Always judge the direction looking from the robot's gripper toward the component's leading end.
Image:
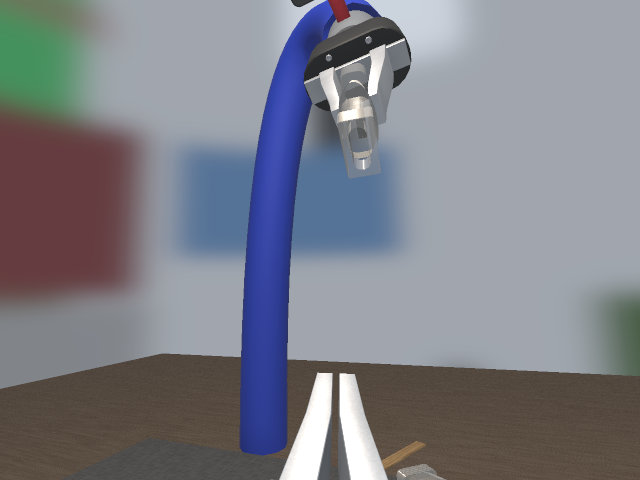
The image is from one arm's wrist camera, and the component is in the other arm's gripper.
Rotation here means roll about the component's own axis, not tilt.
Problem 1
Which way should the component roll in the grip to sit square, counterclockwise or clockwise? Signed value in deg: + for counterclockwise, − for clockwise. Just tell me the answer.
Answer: -10.1
